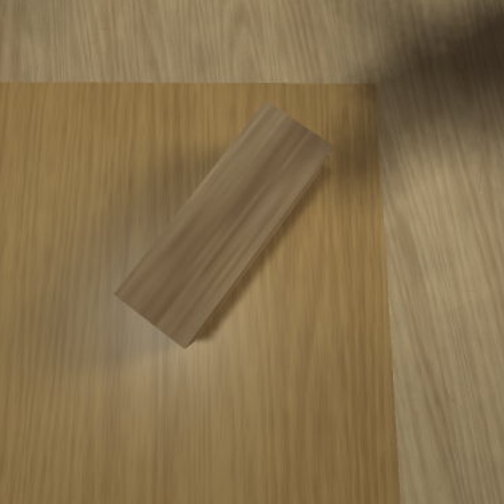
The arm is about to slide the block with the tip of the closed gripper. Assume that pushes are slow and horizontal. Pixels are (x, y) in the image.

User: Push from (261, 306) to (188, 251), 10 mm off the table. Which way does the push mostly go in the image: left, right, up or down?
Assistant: left

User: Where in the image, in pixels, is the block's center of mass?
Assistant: (228, 227)

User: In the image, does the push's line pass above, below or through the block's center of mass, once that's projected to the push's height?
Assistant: Below it

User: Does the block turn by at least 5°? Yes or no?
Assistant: Yes
